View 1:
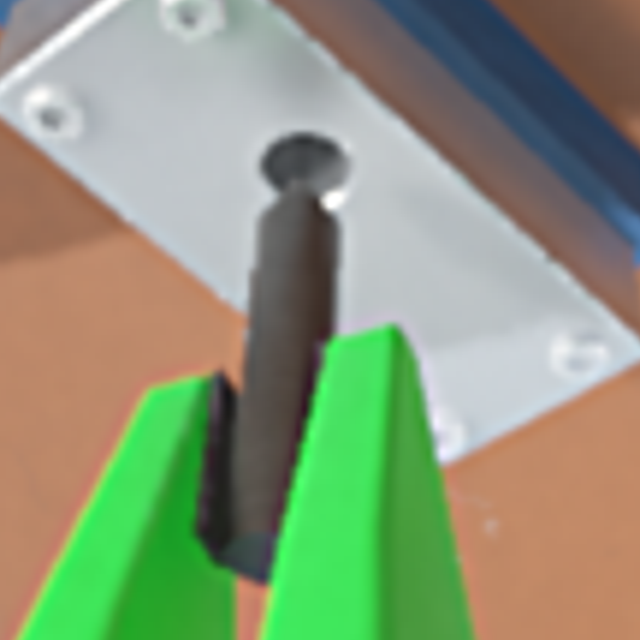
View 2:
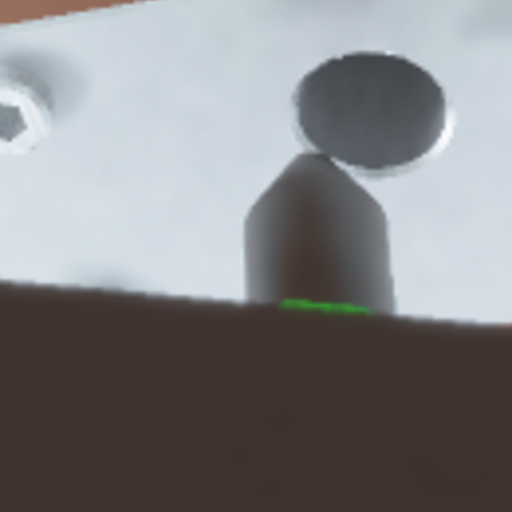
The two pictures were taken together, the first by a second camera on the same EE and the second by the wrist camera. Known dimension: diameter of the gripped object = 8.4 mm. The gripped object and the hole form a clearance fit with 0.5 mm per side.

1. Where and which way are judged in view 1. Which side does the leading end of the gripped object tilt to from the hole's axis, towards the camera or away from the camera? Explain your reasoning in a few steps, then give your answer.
Leading end at (301, 188)
30 mm back along its center line: (282, 472)
If it were straight, that would be at (283, 443)
The difference has a component of 30.8 px away from the camera
At about 8.32 px/mm, that's 30.8 / 8.32 = 3.7 mm
Its tail end leans asin(3.7 / 30) = 7° that way, so its leading end points towards the camera
=> towards
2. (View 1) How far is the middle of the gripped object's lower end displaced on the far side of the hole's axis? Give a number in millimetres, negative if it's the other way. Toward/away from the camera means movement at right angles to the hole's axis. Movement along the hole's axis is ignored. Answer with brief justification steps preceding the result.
View 1: leading end at (301, 188), hole at (305, 170)
View 2: leading end at (311, 166), hole at (371, 116)
Let g be the gap along the axis, d the offset away from view 1's camera, and s the offset to the right in view 1
s ≈ -0.2 mm
In view 1 it looks 1.6 mm out along the axis: 0.66 g + 0.75 d = 1.6
In view 2 it looks -3.4 mm across the axis (right is positive): 0.88 d + 0.48 s = -3.4
Solving: g = 6.7 mm, d = -3.8 mm
=> -3.8
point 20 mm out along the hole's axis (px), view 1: (295, 320)
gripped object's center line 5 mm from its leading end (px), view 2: (315, 229)
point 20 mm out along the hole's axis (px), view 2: (357, 356)
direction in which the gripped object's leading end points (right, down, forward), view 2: [-0.03, -0.57, 0.82]
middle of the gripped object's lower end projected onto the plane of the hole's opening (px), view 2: (317, 92)
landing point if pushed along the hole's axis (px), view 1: (305, 142)
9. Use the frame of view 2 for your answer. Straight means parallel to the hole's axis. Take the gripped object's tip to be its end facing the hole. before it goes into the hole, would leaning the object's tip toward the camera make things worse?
yes
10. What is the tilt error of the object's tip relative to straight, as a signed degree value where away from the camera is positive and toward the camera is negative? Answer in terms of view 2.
-3°
